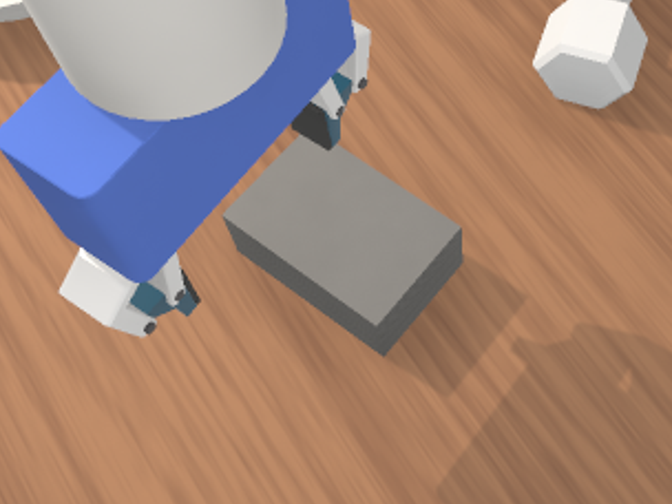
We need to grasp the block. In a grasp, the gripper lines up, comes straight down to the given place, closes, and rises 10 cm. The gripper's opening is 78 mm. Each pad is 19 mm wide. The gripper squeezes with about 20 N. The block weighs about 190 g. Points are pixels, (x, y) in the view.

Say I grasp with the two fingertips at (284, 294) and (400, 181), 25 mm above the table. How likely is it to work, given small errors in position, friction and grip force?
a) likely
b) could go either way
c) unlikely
a
